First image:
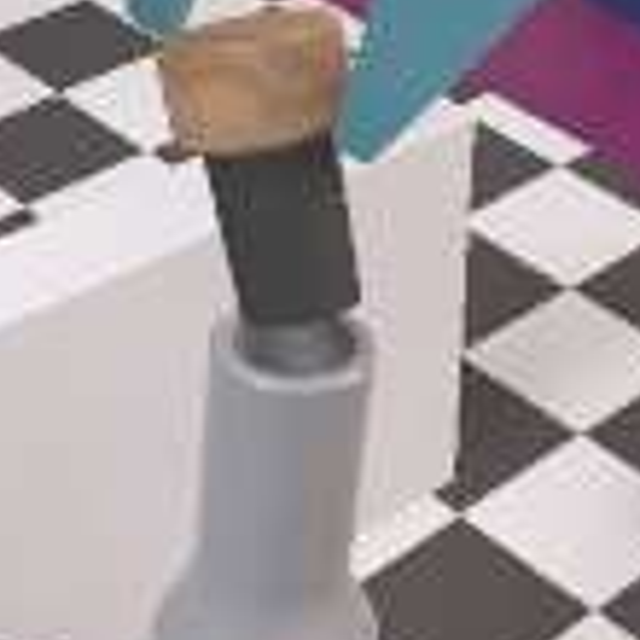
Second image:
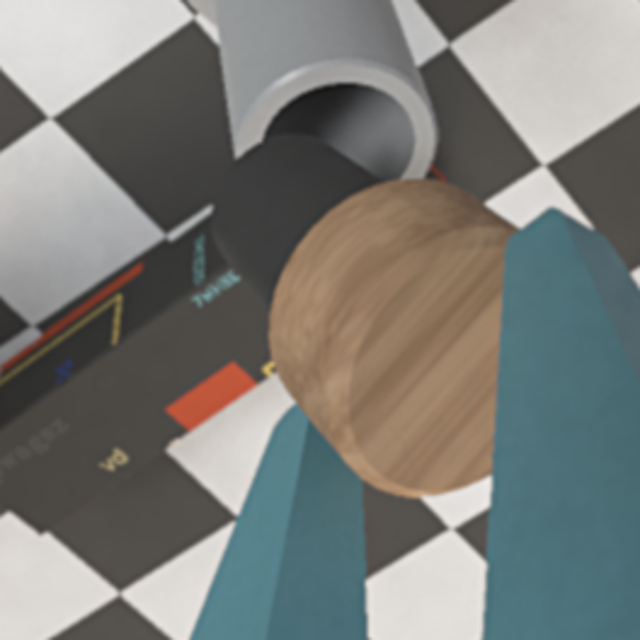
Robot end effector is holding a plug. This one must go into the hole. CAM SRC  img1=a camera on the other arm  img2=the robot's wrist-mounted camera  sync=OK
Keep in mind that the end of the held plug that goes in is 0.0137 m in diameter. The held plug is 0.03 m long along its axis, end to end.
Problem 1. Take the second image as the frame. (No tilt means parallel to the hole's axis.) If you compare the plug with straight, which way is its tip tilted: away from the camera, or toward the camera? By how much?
Away from the camera, 11 degrees
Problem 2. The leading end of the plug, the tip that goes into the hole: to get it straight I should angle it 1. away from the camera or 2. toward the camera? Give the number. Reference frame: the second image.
2
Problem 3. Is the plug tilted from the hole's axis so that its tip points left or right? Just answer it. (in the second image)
left
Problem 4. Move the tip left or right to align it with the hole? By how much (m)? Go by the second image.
right, 0.006 m
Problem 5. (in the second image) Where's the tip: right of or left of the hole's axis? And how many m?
left, 0.006 m
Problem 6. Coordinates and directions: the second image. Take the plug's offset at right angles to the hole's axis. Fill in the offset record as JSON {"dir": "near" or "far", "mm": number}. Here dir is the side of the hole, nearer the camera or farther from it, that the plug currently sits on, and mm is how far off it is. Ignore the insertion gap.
{"dir": "near", "mm": 1}
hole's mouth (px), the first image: (293, 341)
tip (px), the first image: (301, 307)
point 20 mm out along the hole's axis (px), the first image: (309, 181)
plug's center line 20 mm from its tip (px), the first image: (265, 123)
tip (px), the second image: (283, 206)
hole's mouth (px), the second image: (338, 148)
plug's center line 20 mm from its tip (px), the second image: (395, 306)
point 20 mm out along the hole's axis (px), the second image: (376, 297)
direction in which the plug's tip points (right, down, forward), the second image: [-0.46, -0.24, 0.86]
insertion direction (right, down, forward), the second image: [-0.17, -0.49, 0.85]
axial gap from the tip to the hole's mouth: 0.008 m
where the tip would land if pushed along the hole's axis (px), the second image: (272, 149)
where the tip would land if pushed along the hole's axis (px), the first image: (295, 371)
